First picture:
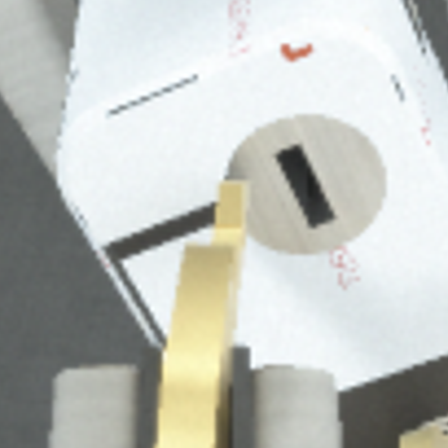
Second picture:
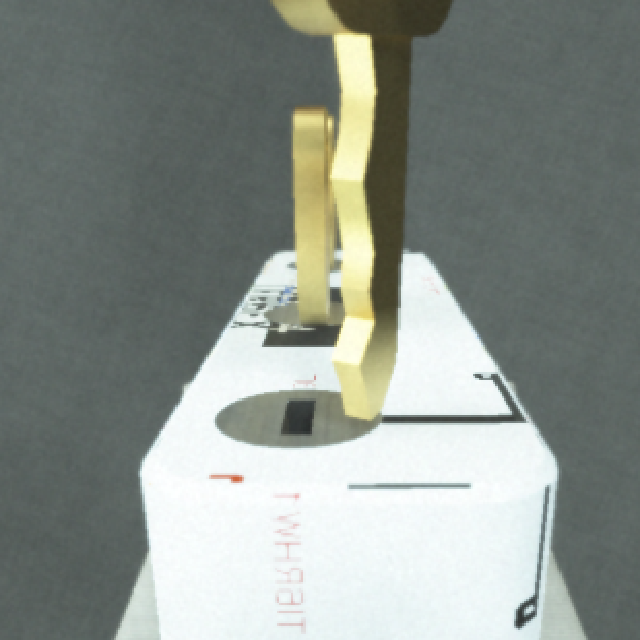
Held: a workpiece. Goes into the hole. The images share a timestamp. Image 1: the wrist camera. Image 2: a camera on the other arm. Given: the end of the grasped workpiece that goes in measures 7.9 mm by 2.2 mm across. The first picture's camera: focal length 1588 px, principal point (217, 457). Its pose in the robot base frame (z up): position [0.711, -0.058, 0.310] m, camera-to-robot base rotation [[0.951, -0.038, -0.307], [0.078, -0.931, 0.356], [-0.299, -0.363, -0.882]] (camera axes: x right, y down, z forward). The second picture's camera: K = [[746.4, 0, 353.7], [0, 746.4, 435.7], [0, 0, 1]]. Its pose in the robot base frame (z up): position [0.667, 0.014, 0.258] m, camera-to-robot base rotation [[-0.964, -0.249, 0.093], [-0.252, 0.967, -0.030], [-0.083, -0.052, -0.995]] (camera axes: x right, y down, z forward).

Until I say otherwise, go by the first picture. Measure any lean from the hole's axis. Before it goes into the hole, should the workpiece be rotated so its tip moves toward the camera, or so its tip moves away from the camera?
It should be rotated so its tip moves toward the camera.
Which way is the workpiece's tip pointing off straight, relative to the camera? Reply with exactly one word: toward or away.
away
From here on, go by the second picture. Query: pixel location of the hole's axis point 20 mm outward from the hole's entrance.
(290, 160)
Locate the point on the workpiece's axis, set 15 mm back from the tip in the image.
(369, 218)
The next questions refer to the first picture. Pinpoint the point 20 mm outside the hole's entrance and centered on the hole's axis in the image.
(314, 327)
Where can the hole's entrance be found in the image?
(305, 186)
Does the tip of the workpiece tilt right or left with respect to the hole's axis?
right
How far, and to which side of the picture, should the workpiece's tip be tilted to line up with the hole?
3° to the left
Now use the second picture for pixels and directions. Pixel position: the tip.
(364, 411)
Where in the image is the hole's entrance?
(298, 416)
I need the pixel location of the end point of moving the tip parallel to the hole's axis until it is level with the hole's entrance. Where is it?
(364, 428)
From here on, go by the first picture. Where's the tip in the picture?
(234, 192)
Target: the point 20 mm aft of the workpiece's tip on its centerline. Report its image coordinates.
(218, 315)
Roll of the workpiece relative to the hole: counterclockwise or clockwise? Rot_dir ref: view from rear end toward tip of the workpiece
clockwise
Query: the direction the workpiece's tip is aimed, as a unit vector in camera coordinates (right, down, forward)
[0.07, -0.59, 0.80]
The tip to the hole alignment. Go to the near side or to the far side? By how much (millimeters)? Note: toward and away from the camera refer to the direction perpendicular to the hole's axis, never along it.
0.5 mm to the far side
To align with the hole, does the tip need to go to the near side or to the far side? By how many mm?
0.5 mm to the far side
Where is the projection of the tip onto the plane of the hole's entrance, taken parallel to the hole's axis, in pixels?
(234, 183)
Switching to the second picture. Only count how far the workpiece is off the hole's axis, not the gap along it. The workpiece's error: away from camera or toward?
Toward the camera.
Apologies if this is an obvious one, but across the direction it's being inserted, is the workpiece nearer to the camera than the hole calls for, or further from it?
nearer
